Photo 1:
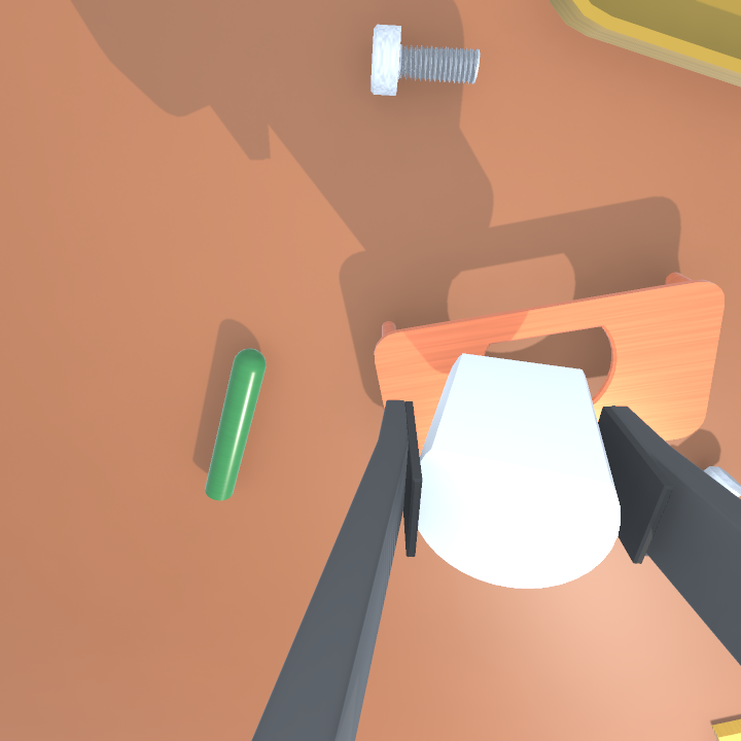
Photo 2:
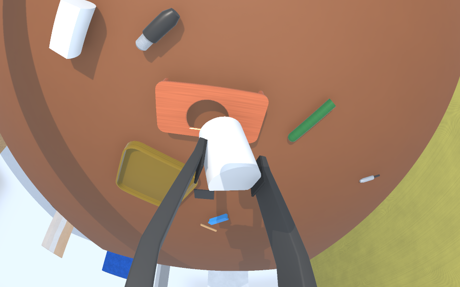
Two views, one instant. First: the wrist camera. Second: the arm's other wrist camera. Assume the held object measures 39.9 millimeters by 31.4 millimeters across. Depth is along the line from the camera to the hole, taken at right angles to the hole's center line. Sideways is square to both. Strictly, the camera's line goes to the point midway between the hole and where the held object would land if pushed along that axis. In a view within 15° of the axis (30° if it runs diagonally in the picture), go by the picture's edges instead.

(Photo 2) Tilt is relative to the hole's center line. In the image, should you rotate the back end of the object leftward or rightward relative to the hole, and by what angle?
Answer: Leftward, 15°

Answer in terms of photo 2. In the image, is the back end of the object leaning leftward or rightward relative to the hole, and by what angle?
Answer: Rightward, 15°

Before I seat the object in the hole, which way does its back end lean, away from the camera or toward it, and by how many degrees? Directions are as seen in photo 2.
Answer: Away from the camera, by 7 degrees.

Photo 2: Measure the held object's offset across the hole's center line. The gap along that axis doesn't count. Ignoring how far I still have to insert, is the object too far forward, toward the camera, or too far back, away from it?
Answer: It's too far back.

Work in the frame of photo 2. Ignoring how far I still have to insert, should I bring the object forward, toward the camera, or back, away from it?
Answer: I should bring it forward.

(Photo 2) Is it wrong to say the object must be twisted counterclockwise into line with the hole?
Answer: No

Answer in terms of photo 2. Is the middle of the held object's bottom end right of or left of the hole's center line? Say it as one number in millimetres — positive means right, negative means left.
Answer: 14.1

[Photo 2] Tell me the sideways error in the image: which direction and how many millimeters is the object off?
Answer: Right, 14.1 mm
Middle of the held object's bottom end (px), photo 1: (514,396)
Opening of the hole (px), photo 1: (546,371)
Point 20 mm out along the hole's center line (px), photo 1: (568,404)
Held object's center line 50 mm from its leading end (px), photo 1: (508,505)
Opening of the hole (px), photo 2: (207,119)
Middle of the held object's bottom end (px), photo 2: (220,133)
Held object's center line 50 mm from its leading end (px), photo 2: (234,180)
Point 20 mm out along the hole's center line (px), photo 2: (205,131)
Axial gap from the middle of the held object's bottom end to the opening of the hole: 16.2 mm
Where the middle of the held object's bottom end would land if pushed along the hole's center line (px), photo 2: (221,124)
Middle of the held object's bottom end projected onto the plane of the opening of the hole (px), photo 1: (501,370)

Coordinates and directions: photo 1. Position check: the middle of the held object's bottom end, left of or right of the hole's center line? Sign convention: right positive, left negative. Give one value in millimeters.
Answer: -12.0

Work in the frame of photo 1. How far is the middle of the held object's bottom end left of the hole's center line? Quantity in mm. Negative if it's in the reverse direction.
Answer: 12.0

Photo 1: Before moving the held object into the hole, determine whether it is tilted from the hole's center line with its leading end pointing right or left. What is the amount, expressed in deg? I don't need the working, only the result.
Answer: Right, 11°

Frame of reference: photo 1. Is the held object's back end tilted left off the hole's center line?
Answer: Yes
